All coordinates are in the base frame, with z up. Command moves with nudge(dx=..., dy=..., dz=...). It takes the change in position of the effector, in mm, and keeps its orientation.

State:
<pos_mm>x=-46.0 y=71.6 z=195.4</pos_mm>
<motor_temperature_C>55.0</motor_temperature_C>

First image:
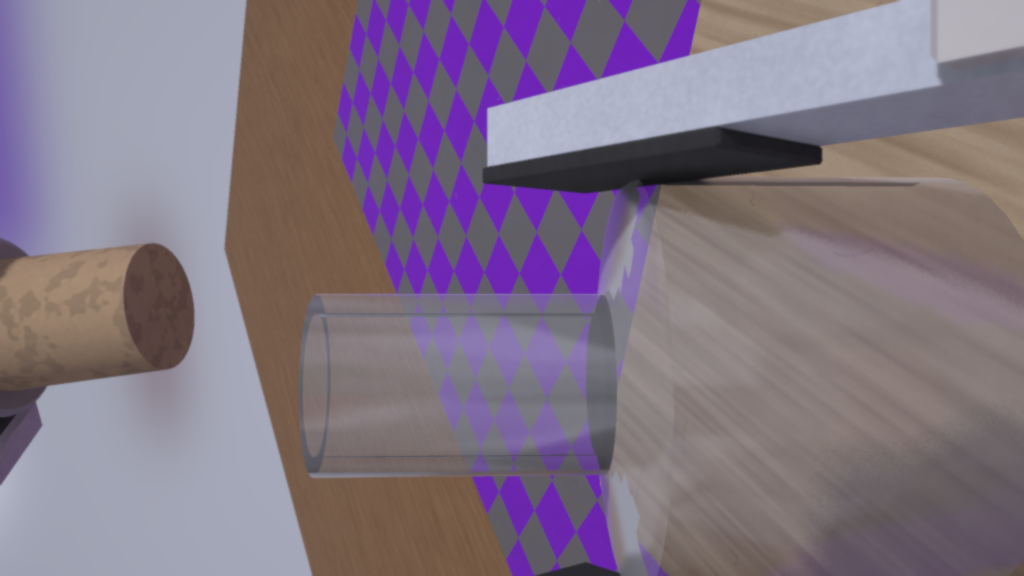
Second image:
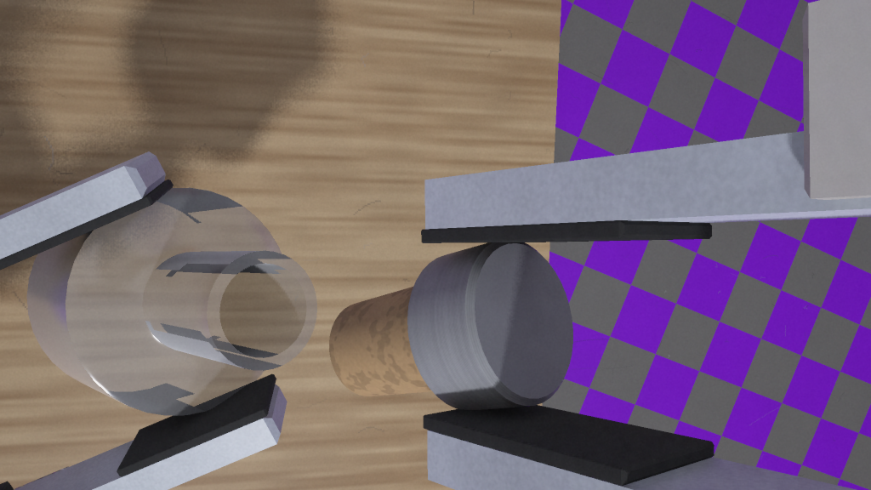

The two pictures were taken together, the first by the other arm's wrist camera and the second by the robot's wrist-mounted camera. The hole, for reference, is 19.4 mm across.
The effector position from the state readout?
x=-46.0 y=71.6 z=195.4
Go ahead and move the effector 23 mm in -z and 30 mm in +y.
nudge(dx=0.0, dy=30.0, dz=-23.0)
